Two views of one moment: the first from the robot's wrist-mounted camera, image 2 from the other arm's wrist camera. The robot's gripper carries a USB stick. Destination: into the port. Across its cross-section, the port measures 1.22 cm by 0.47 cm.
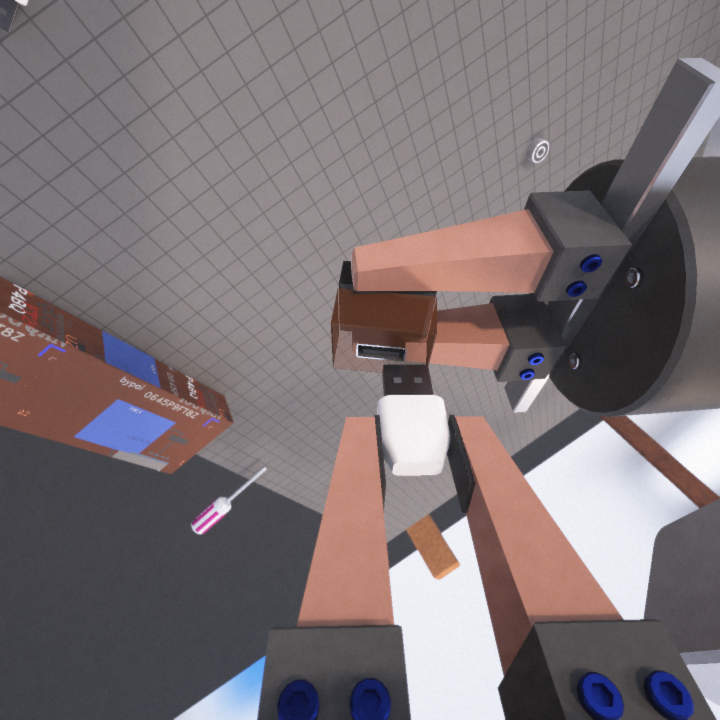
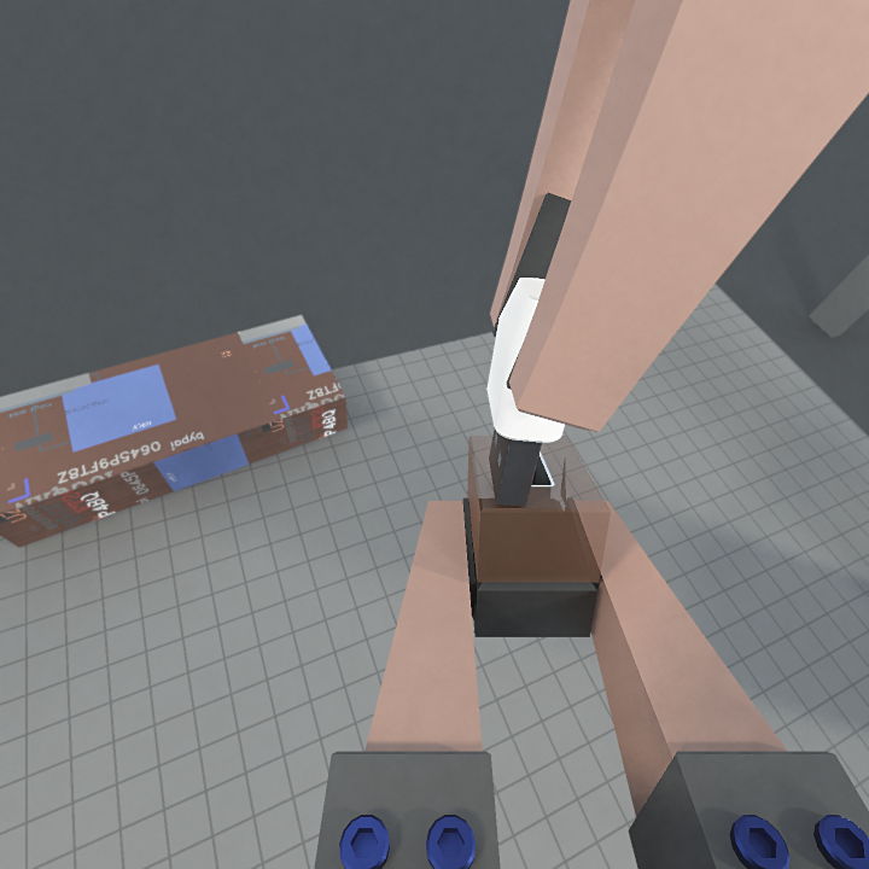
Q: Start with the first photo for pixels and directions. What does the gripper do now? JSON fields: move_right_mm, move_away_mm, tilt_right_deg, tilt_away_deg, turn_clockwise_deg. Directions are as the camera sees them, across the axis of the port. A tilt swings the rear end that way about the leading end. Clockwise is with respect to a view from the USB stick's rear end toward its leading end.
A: {"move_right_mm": -6.6, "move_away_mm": -5.1, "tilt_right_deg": -8, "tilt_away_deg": 6, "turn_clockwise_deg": 0}
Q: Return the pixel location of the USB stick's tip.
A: (404, 369)
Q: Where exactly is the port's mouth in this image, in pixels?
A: (381, 352)
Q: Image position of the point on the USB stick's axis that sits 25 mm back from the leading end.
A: (415, 451)
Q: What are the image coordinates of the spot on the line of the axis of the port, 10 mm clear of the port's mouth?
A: (378, 384)
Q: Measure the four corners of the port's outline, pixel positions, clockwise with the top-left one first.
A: (358, 344), (405, 349), (403, 360), (357, 356)
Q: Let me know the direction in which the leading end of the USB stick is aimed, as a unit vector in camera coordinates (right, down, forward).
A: [-0.02, -0.73, 0.69]
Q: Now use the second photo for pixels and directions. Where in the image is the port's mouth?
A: (530, 467)
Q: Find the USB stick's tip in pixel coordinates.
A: (506, 481)
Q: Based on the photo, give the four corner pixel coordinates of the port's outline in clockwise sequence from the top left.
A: (510, 450), (537, 450), (552, 485), (521, 485)
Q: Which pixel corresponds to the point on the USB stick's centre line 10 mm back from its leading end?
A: (518, 425)
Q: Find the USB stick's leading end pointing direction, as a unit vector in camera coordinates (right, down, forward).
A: [-0.10, 0.85, 0.52]
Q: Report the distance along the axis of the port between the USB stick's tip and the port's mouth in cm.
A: 0.11 cm
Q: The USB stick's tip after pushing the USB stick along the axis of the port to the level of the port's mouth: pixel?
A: (505, 487)
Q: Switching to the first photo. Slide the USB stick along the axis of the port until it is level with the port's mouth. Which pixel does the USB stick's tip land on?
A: (404, 366)
